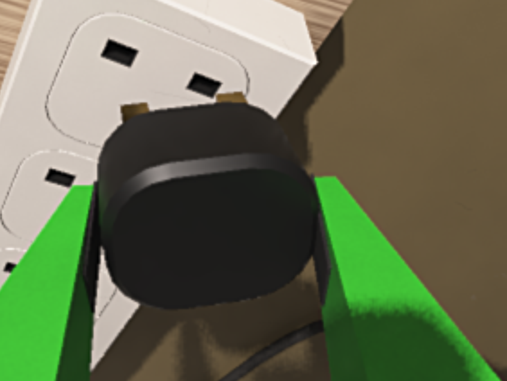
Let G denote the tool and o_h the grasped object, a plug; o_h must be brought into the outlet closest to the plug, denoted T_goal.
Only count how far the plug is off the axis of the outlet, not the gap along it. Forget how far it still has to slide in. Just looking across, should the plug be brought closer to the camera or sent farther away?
closer
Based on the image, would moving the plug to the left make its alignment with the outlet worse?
No
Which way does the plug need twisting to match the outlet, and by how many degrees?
Clockwise, 28°
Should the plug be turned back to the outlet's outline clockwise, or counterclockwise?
clockwise
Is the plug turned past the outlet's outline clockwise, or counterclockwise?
counterclockwise
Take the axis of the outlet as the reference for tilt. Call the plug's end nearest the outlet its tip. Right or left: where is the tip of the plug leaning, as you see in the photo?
left
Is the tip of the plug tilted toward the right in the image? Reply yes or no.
no
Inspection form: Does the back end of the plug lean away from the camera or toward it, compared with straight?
The back end leans 13° toward the camera.
